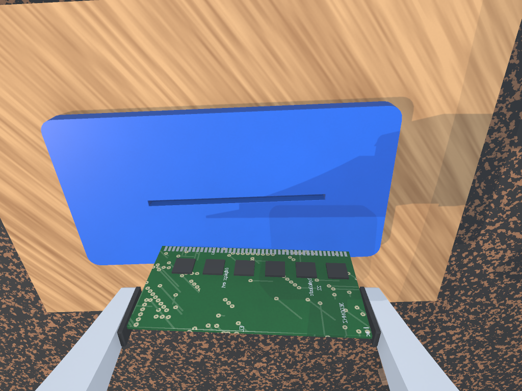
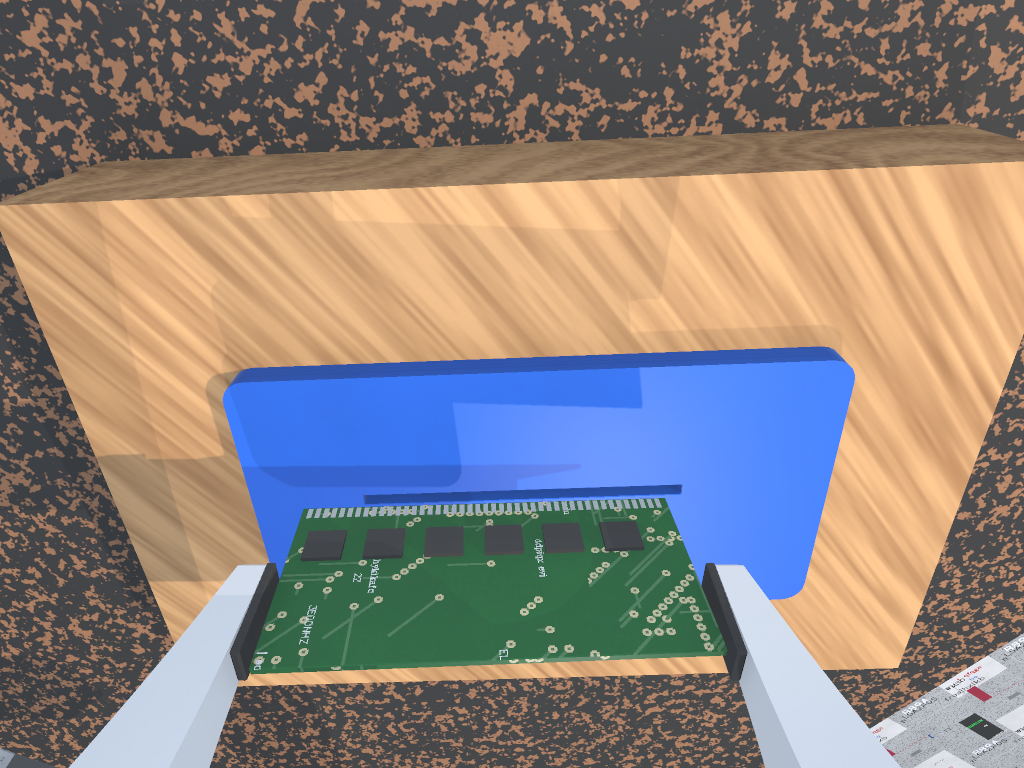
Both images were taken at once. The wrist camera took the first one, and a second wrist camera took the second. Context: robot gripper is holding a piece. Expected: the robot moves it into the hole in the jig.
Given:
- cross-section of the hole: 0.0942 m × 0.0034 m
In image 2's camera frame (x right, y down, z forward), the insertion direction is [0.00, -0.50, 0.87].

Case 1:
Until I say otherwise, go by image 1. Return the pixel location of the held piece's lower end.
(254, 249)
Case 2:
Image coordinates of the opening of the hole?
(236, 200)
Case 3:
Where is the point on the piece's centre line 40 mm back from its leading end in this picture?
(249, 314)
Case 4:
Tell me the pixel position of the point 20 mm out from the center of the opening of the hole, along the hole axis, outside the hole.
(234, 221)
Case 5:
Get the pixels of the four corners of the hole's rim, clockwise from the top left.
(148, 200), (324, 194), (323, 199), (150, 206)
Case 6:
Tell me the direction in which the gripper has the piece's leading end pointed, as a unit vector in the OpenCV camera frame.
[0.05, -0.52, 0.86]
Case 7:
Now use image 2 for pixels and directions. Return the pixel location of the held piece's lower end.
(486, 505)
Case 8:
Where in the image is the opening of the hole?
(521, 494)
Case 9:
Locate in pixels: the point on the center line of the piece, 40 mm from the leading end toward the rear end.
(490, 628)
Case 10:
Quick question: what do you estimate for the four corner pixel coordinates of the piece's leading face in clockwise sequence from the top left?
(313, 507), (656, 497), (655, 502), (313, 512)
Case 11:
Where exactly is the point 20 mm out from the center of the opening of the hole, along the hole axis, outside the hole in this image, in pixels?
(523, 541)
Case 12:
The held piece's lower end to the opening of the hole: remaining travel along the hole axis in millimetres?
22.8 mm
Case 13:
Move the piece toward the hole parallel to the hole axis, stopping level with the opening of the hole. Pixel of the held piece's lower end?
(488, 453)
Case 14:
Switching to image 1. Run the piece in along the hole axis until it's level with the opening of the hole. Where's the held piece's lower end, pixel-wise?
(254, 223)
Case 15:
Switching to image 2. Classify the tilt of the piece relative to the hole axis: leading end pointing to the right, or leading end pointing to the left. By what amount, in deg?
left, 3°
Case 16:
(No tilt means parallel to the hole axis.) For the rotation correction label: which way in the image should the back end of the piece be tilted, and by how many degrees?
Left, 3°
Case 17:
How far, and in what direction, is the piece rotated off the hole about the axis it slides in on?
2 degrees clockwise
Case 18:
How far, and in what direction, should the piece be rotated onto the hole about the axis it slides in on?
2 degrees counterclockwise
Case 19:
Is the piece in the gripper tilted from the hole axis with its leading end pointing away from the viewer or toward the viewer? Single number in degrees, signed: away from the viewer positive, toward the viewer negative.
1
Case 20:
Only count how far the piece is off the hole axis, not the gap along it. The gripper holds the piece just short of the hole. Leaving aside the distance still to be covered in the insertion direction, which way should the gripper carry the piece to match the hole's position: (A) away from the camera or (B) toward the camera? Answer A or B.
A
